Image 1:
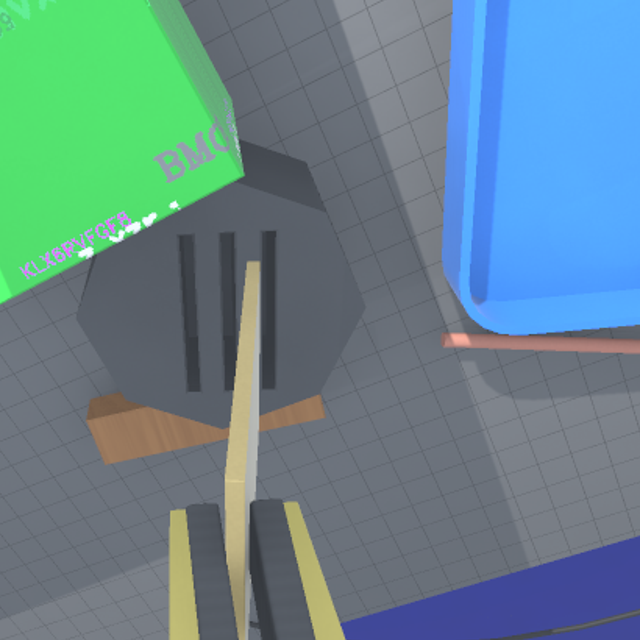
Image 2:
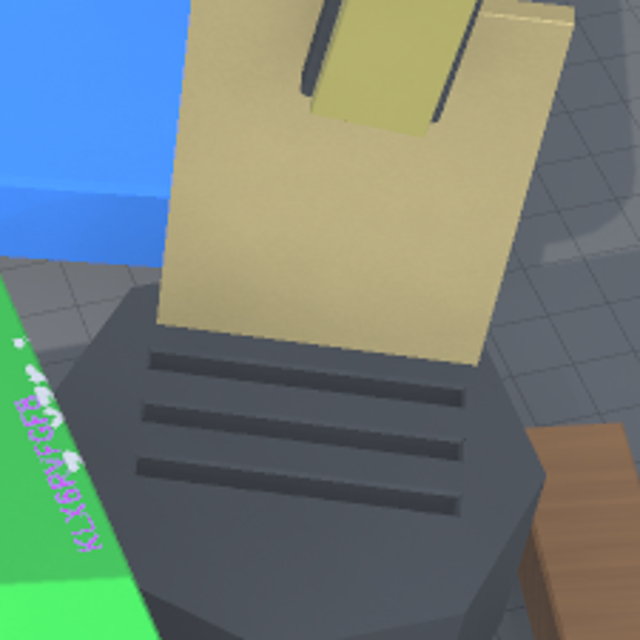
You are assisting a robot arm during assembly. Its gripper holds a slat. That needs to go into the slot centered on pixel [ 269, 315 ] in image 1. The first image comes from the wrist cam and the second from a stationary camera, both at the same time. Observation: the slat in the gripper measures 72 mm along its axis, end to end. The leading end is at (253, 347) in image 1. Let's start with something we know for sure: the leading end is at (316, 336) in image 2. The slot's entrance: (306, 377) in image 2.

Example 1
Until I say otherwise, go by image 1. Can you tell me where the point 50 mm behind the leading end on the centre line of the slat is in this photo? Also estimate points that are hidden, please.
(243, 493)
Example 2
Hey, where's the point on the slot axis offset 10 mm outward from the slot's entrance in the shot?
(272, 336)
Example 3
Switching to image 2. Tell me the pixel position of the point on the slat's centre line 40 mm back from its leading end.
(350, 161)
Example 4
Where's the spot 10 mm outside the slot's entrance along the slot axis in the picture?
(314, 332)
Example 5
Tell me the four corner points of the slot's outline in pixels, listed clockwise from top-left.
(152, 349), (463, 387), (462, 405), (149, 366)
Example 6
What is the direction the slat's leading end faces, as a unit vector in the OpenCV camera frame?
[0.01, 0.52, 0.85]
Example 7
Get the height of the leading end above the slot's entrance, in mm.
14.8 mm
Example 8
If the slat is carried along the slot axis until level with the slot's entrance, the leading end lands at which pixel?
(304, 402)
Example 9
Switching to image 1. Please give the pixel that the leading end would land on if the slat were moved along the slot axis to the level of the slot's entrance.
(249, 316)
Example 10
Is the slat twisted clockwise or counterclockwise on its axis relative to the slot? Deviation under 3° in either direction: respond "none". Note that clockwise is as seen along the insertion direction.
none
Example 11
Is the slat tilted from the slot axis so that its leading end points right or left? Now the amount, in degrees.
right, 5.8°
